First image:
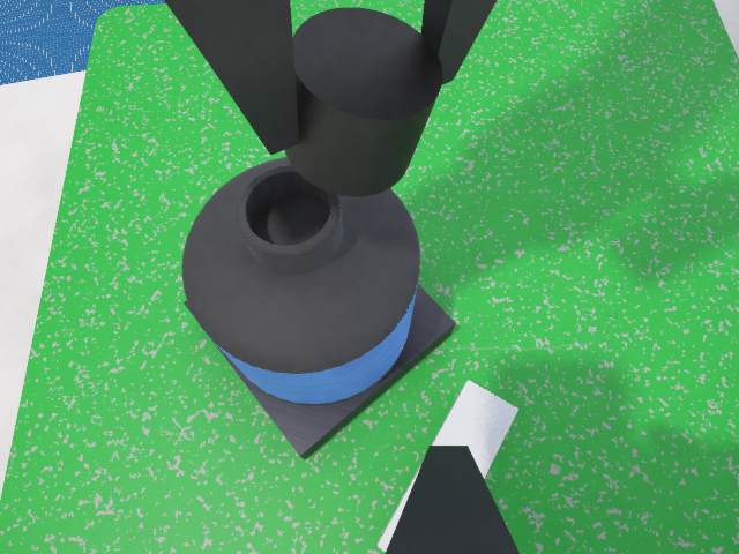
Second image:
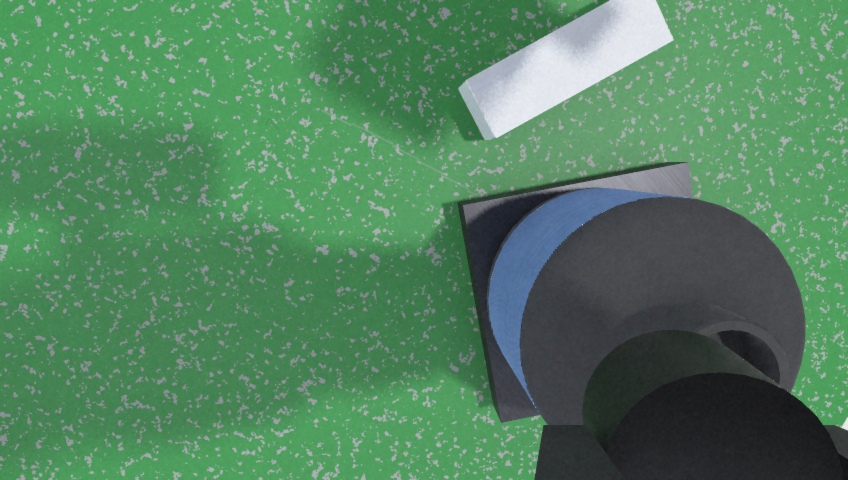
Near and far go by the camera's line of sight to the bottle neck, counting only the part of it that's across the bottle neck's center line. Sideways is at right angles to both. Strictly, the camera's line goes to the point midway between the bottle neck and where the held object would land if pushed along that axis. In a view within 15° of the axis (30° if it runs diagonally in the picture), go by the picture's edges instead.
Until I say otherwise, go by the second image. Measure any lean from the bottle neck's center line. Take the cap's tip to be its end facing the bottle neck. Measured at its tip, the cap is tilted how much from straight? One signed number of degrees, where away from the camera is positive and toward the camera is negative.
+11.5°

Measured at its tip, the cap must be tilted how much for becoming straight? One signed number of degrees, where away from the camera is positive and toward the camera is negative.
-11.5°

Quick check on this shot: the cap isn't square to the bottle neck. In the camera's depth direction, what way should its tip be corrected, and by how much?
Toward the camera, 11.5°

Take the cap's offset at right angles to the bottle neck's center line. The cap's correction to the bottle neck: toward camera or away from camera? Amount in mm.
Away from camera, 14.3 mm.

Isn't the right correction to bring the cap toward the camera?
No

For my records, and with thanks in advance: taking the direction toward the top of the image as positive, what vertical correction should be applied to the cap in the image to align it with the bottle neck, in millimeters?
+11.2 mm
